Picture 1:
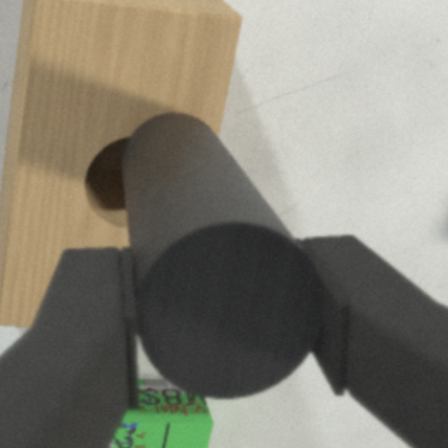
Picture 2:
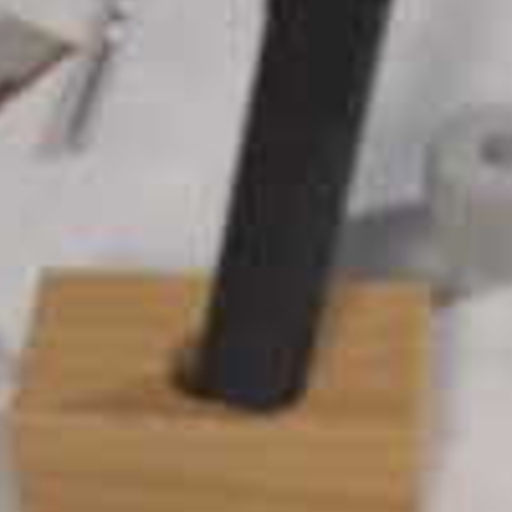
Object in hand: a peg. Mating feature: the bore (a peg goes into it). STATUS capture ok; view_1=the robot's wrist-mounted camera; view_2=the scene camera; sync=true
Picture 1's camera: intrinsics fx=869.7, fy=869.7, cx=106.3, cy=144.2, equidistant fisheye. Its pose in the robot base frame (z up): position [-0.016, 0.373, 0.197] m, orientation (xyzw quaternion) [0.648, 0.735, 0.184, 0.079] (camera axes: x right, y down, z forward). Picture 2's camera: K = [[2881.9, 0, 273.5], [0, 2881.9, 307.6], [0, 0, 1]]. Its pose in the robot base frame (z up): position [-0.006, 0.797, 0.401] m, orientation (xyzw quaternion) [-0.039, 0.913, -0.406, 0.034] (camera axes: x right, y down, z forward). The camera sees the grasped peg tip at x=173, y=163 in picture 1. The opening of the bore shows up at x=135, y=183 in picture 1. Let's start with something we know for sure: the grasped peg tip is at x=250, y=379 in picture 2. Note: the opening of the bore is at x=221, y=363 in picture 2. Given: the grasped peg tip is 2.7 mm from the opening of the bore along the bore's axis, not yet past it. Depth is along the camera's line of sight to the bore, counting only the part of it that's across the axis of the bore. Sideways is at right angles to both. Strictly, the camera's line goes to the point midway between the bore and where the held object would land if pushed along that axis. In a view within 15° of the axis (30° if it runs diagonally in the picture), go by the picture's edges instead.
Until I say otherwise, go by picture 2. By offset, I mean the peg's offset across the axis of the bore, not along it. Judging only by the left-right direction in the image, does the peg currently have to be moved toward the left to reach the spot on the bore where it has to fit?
Yes
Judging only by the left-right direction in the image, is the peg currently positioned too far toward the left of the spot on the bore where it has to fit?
No
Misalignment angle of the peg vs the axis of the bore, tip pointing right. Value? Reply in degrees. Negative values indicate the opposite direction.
-12
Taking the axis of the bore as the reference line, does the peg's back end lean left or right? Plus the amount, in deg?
right, 12°
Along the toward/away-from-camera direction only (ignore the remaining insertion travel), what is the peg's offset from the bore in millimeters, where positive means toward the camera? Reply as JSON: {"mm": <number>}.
{"mm": 7.4}
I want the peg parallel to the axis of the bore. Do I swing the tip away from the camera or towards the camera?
away
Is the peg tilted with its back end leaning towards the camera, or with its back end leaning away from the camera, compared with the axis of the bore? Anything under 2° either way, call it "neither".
away
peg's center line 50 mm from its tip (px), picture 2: x=299, y=149
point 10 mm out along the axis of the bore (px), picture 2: x=218, y=323
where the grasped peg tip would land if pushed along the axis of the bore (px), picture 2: x=250, y=389
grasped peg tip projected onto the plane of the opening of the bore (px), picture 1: x=171, y=158
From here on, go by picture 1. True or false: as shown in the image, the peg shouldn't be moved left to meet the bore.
False
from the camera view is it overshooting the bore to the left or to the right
to the right
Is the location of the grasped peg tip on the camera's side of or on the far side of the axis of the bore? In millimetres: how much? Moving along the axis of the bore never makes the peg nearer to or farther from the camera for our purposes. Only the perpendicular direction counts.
camera's side, 2.0 mm
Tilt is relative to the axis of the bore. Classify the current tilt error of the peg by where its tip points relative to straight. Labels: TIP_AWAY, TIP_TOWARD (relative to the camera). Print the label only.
TIP_AWAY
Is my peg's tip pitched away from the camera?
Yes.
